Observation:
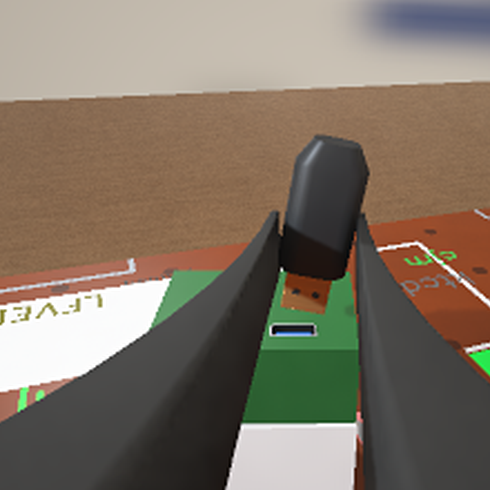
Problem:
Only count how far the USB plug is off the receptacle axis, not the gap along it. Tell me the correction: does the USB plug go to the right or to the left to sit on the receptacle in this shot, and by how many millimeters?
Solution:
To the left, 2.5 millimeters
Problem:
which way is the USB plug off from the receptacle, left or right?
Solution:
right
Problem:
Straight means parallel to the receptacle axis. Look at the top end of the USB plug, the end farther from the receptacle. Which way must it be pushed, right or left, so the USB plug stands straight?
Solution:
Left
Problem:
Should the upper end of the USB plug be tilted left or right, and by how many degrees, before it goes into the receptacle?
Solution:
Left, 9.6 degrees
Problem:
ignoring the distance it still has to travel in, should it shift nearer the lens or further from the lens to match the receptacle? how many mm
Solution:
further from the lens, 3.5 mm
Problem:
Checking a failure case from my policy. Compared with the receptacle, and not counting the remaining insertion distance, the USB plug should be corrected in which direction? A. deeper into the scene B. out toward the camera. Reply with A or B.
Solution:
A
